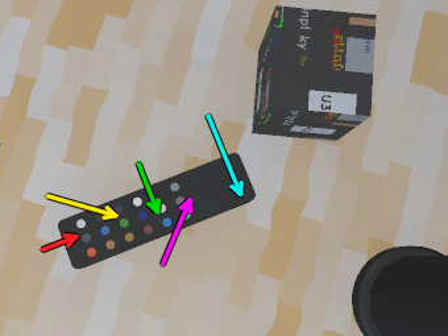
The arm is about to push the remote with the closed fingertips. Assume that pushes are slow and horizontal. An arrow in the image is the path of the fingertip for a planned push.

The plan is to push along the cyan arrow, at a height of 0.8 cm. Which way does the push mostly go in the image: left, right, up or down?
down

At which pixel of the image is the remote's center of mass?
(157, 210)

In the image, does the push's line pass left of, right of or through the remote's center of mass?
Right of it

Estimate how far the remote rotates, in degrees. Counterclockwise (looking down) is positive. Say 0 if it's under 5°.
-21
